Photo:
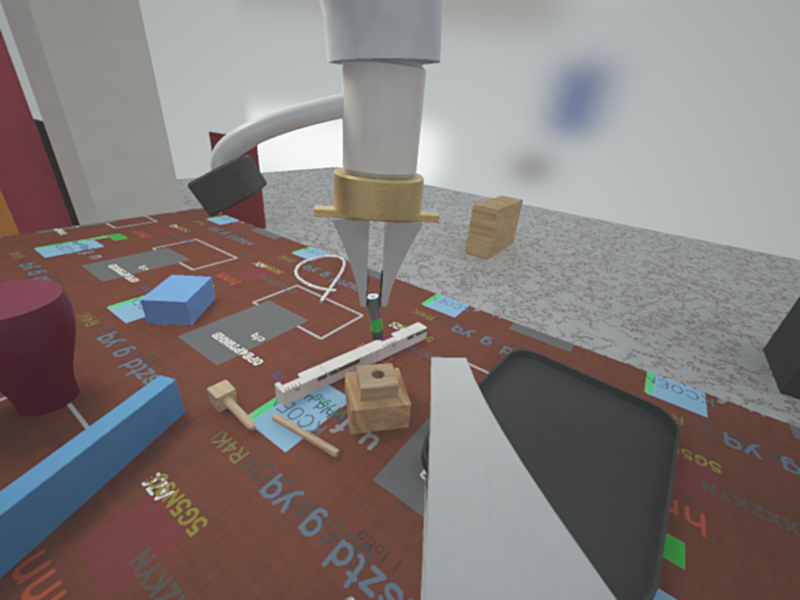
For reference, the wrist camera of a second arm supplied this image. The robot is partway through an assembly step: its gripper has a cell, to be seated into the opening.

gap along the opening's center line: 28 mm
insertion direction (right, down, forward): [-0.08, 0.88, 0.48]
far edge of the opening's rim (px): (378, 369)
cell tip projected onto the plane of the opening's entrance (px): (376, 361)
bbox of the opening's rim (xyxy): [371, 369, 384, 377]

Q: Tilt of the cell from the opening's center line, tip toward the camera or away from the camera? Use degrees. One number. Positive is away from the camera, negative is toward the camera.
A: 1
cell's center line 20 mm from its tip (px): (375, 319)
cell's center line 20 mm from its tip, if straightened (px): (379, 319)
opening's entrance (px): (378, 373)

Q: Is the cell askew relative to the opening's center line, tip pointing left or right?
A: right

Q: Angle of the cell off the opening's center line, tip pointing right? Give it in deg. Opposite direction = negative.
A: 9
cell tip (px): (378, 337)

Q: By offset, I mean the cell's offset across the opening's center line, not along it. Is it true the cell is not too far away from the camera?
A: No
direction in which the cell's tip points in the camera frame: [0.07, 0.87, 0.49]
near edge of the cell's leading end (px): (377, 340)
